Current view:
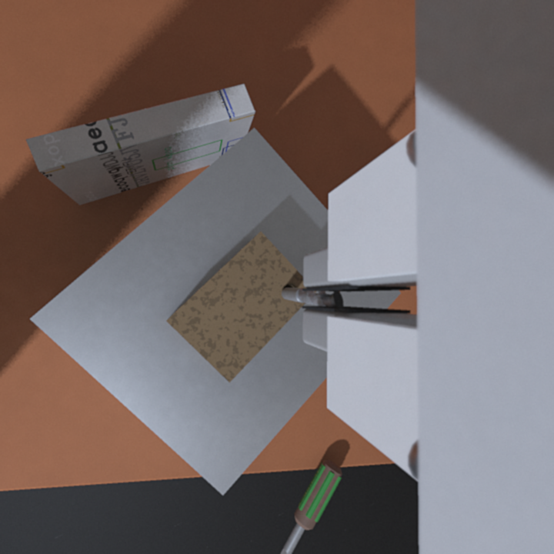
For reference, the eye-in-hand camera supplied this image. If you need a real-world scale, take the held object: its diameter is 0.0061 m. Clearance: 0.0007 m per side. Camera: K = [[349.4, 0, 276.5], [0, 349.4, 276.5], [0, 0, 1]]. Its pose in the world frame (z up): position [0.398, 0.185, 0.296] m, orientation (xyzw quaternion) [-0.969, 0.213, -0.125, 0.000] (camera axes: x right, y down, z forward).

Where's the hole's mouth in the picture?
[290, 290]

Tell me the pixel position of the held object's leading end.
[287, 293]

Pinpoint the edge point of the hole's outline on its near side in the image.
[283, 291]

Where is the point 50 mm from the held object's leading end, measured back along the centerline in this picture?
[311, 296]

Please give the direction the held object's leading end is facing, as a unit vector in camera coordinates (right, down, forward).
[-0.15, 0.03, 0.99]

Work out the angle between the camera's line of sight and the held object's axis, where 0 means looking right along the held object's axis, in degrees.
11 degrees

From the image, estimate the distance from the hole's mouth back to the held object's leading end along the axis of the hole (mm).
1 mm

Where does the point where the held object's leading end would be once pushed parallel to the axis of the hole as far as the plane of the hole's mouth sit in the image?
[286, 293]

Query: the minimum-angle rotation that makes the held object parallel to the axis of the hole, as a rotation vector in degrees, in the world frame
[1, 5, 0]

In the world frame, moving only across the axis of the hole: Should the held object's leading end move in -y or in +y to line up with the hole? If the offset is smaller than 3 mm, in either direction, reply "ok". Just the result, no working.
ok

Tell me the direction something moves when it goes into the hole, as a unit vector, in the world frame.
[0.00, 0.00, -1.00]

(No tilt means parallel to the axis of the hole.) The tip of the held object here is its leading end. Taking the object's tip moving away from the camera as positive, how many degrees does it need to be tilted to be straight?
-5°

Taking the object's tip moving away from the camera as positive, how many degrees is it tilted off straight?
5°

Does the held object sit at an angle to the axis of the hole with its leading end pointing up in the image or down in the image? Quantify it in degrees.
Up, 1 degree

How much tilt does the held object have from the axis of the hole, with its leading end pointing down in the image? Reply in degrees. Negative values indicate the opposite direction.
-1

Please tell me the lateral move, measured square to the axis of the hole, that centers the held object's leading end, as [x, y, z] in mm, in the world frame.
[2.5, 0.4, 0.0]
